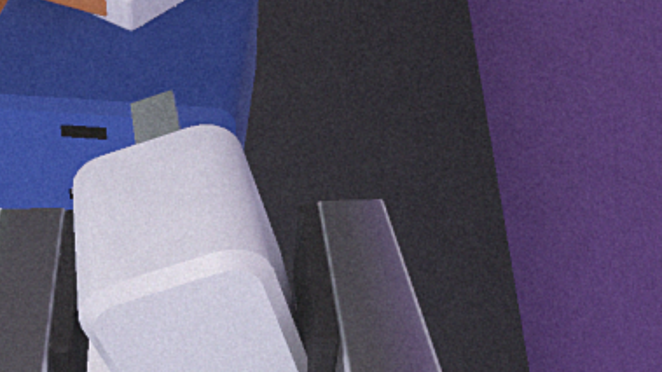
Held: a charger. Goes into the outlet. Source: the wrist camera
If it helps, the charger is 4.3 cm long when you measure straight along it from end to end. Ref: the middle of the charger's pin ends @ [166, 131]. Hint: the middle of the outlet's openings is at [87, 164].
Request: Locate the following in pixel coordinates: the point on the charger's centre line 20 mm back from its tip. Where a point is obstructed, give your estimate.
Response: [182, 224]

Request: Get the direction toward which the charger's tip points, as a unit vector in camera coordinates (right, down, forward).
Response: [-0.14, -0.67, 0.73]

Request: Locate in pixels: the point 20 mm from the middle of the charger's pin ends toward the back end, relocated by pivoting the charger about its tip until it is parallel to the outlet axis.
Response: [143, 221]

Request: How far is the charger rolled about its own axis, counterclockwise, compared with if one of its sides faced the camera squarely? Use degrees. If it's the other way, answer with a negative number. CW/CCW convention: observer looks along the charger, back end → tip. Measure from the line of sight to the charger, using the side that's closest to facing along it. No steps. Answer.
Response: 11

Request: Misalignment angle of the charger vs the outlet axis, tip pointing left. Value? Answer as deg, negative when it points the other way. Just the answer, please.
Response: 15

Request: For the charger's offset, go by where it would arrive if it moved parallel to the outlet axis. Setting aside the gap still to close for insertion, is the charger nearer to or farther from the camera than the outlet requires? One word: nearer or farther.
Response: nearer

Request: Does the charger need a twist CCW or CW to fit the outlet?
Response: It needs a 17° twist CW.

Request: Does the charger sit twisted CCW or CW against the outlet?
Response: It sits twisted 17° CCW.

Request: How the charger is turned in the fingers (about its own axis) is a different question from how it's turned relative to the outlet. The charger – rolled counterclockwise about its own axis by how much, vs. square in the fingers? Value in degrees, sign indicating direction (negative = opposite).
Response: 17
